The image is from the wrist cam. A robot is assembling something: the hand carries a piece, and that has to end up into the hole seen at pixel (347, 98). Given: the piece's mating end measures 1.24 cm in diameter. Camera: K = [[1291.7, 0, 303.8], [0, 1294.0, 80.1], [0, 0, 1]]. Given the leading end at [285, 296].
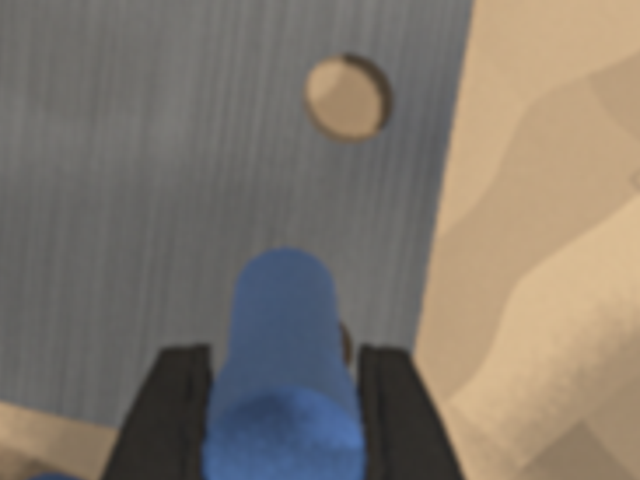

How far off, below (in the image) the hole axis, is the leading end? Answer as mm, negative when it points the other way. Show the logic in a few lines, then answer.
Leading end at [285, 296], hole at [347, 98]
Gap along the axis ≈ 42.0 mm
Pushed straight in, it lands at [342, 200]
Its miss has a component of 102.1 px toward the bottom of the picture
Scale that way ≈ 6.47 px/mm
Offset = 102.1 / 6.47 = 15.8 mm
Answer: +15.8
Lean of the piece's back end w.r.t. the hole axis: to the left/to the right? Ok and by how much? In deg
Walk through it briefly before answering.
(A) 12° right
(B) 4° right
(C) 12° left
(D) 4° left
Leading end at [285, 296]
30 mm back along its center line: [284, 406]
If it were straight, that would be at [222, 402]
The difference has a component of 60.6 px to the right
At about 10.0 px/mm, that's 60.6 / 10.0 = 6.1 mm
Its back end leans asin(6.1 / 30) = 12° that way, so its leading end points to the left
Answer: A
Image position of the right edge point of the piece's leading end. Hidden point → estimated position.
[336, 296]
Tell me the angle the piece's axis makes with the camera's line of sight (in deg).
21
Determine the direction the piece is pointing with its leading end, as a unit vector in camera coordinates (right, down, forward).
[-0.01, -0.19, 0.98]
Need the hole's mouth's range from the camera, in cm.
19.3 cm
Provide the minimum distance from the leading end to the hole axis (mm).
15.8
